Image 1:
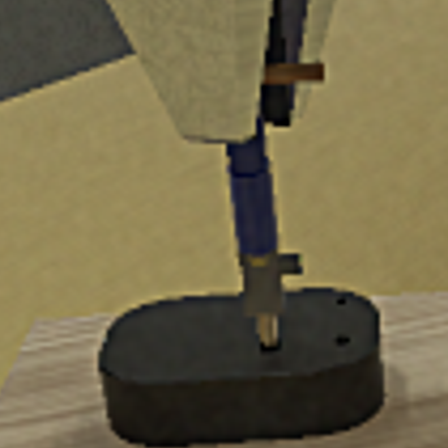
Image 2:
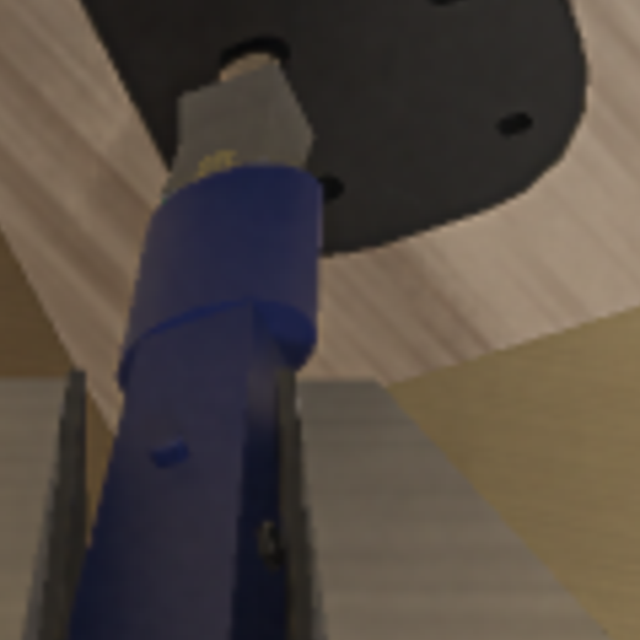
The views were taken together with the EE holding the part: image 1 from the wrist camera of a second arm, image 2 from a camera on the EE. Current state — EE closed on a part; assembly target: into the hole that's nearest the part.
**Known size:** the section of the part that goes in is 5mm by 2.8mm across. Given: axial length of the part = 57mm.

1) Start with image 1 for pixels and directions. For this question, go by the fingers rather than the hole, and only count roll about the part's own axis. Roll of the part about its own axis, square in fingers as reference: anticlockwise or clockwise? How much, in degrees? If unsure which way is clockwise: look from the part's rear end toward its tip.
25° anticlockwise

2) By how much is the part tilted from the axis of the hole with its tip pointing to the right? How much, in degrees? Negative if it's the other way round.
0

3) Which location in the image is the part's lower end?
(269, 340)

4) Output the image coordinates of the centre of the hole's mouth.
(270, 345)

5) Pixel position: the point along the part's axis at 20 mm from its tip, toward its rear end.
(256, 225)

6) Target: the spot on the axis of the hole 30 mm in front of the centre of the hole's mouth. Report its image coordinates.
(249, 170)

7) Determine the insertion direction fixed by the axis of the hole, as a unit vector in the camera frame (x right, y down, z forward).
[0.04, 0.88, 0.47]

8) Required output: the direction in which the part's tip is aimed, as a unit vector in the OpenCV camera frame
[0.04, 0.89, 0.46]

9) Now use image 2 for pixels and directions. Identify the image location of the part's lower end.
(252, 67)

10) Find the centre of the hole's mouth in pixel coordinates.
(254, 60)

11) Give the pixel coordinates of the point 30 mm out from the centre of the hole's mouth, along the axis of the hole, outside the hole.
(216, 349)

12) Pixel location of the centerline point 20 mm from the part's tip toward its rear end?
(230, 243)

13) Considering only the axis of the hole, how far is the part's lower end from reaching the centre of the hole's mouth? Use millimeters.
1 mm

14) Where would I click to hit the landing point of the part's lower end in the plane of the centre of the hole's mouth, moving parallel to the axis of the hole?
(253, 60)

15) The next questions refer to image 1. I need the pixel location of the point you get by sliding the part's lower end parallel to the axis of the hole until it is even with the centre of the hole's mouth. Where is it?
(270, 345)

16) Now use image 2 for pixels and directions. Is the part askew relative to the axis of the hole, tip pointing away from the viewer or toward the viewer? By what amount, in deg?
0°
